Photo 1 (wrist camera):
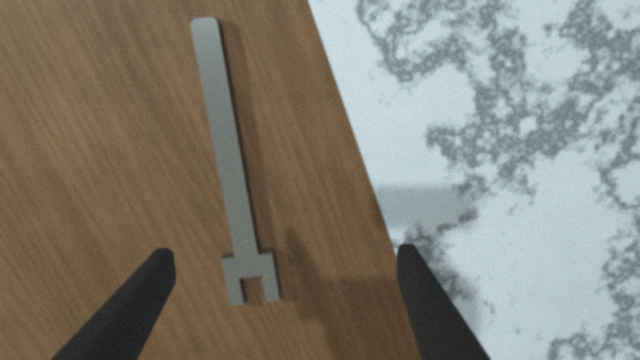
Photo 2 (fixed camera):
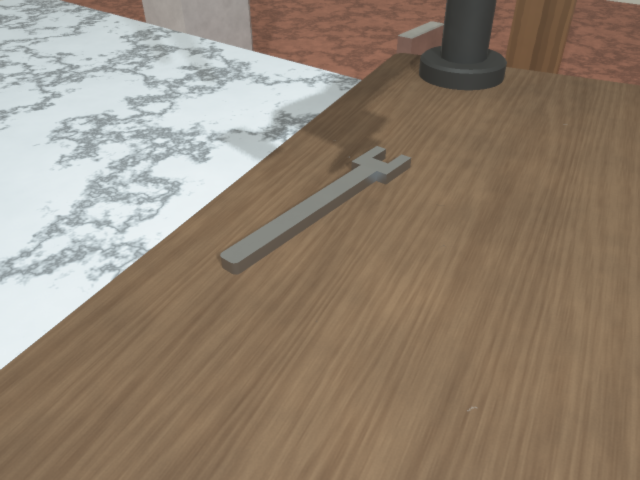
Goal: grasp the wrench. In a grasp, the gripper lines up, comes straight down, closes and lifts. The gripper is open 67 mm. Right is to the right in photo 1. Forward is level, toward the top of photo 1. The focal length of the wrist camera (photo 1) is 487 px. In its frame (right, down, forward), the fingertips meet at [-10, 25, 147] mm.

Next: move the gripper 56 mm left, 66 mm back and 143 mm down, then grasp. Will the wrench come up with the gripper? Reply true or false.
false
